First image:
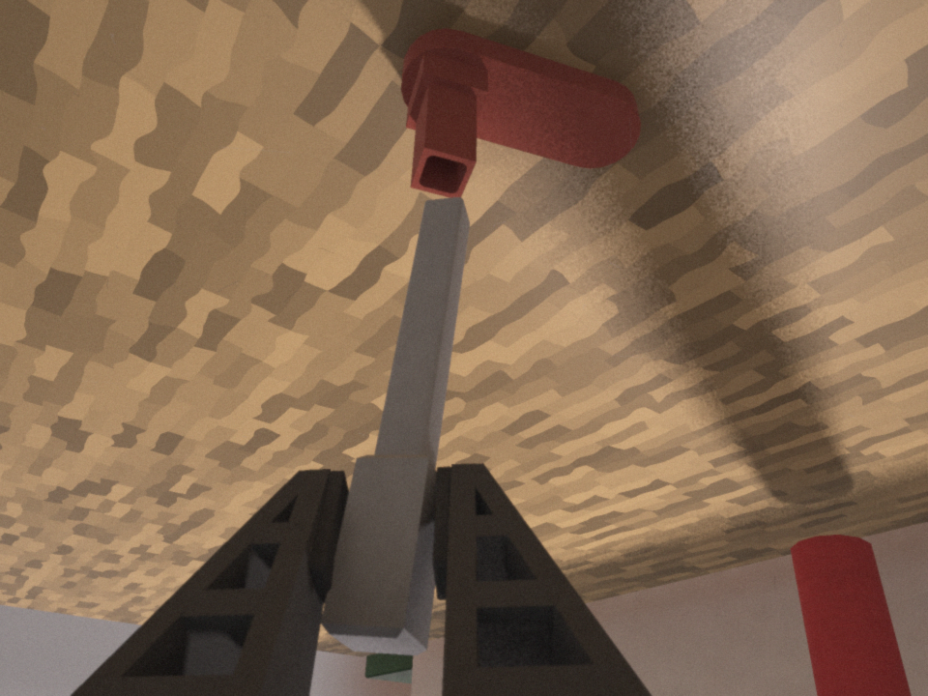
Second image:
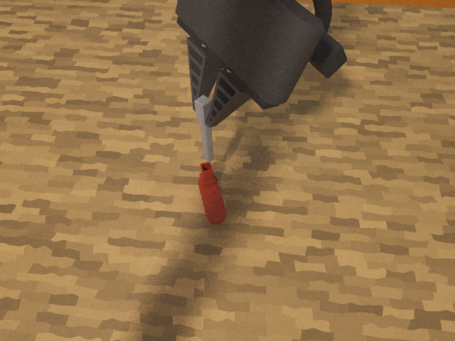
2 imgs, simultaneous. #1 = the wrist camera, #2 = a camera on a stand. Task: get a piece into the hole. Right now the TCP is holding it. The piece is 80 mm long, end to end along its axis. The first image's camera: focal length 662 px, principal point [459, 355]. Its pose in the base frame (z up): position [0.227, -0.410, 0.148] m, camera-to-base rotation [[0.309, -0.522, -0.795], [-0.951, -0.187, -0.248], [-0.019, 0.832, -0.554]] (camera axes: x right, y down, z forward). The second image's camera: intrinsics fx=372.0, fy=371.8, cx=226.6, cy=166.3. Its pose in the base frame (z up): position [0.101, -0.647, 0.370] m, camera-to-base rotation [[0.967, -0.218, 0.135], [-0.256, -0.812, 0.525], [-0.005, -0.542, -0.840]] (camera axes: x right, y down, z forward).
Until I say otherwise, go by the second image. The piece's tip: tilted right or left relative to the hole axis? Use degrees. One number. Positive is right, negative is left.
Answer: +1

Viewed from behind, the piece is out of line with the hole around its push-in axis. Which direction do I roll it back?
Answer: Clockwise

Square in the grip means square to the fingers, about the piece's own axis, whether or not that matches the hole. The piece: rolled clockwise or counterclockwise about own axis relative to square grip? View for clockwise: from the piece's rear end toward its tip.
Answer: Counterclockwise

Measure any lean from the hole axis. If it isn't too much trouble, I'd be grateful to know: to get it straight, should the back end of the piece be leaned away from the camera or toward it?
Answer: Toward

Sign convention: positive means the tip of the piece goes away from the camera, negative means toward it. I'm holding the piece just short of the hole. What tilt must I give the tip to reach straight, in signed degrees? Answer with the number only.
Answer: 5
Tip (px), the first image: [447, 213]
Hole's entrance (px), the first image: [442, 175]
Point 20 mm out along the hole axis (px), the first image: [439, 244]
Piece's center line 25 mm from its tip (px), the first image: [431, 311]
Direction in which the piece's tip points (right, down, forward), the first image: [0.11, -0.81, 0.58]
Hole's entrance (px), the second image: [206, 166]
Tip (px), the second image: [209, 158]
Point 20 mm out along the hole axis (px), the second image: [205, 156]
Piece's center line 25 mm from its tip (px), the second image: [207, 142]
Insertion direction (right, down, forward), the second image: [0.00, 0.54, 0.84]
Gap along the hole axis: 15 mm
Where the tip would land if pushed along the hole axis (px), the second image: [209, 166]
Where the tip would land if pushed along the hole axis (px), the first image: [449, 163]

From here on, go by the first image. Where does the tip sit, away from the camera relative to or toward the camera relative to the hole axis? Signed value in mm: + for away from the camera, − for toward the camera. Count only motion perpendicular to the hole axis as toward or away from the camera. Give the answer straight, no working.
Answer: -3

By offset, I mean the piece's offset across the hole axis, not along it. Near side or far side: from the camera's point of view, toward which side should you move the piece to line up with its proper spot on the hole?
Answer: Far side

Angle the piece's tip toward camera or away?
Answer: toward
